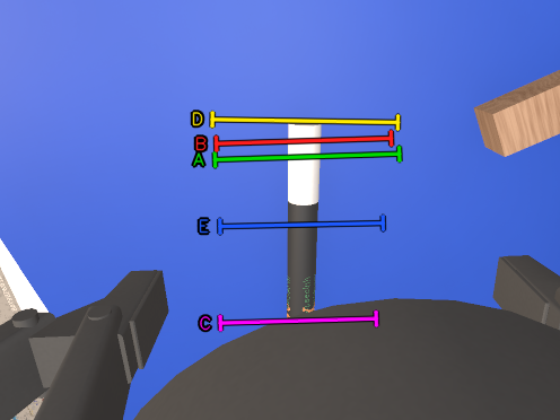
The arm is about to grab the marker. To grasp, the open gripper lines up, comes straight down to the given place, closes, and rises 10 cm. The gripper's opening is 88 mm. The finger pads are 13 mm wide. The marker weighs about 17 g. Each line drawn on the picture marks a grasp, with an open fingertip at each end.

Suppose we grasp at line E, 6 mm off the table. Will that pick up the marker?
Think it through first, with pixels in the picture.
Open fingertips: [220, 226] and [383, 223]
Way in: clear.
The fingers overlap it by 10 mm from their tips.
Width at the pads: 15 mm
Once gripped, the pads press on it head-on.
Weight: about 17 g
Center of mass: [302, 250], 15 mm horizontally from the middle of where it's gripped
The pads can hold that.
Answer: Yes
